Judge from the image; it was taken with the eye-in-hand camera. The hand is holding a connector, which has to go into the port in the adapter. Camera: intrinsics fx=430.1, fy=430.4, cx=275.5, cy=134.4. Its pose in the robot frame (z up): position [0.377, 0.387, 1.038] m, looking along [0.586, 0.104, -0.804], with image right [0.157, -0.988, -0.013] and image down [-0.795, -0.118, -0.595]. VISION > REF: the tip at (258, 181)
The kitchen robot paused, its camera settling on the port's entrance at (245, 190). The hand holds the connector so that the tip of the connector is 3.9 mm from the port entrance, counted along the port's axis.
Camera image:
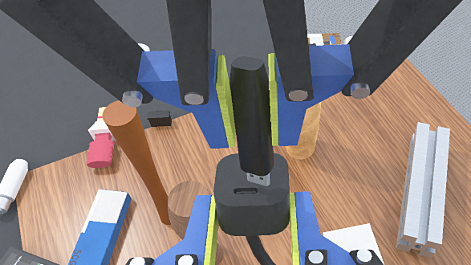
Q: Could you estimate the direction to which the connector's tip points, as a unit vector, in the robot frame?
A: [-0.24, -0.07, -0.97]

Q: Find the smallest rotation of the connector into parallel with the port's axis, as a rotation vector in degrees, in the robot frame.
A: [1, 0, 0]

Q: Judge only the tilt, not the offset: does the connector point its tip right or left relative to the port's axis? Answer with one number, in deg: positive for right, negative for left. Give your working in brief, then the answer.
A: Tip at (258, 181)
30 mm back along its center line: (252, 110)
If it were straight, that would be at (253, 110)
The difference has a component of 1.4 px left
At about 3.37 px/mm, that's 1.4 / 3.37 = 0.4 mm
Its back end leans asin(0.4 / 30) = 1° that way, so its tip points right
Answer: 1

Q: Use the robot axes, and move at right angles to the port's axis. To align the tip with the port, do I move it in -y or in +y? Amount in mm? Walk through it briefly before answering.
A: Move right ≈ -4.8 mm, along [0.26, -0.96, -0.01]
Move away from the camera ≈ 0.1 mm, along [0.93, 0.26, -0.25]
y: -4.8 × -0.96 + 0.1 × 0.26 = 4.6 mm
Answer: +y, 4.6 mm

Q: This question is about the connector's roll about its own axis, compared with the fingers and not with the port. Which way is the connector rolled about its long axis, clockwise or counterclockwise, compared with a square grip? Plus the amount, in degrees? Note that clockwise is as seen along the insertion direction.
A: Clockwise, 25°

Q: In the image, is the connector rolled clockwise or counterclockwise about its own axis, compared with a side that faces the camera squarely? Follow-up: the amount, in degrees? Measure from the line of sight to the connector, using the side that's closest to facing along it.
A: Clockwise, 29°

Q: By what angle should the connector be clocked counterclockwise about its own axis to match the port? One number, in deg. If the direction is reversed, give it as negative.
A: 25
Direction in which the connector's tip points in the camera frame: [0.04, 0.77, 0.63]
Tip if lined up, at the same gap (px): (244, 182)
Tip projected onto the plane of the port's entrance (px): (259, 189)
